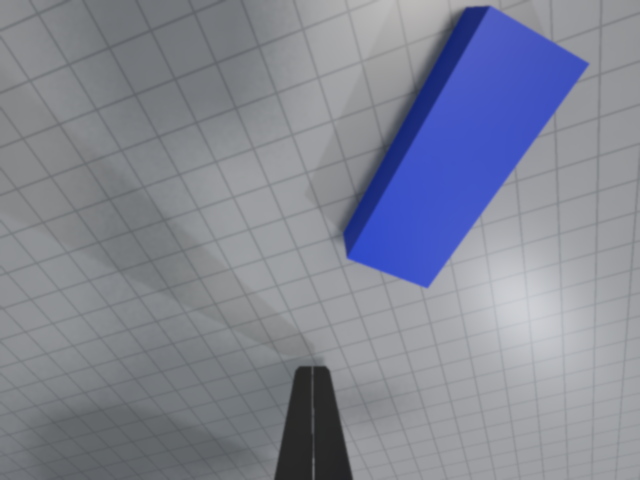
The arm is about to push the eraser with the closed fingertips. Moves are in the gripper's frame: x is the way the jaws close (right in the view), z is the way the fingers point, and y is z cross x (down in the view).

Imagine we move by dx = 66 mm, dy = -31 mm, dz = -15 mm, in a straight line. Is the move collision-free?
Yes
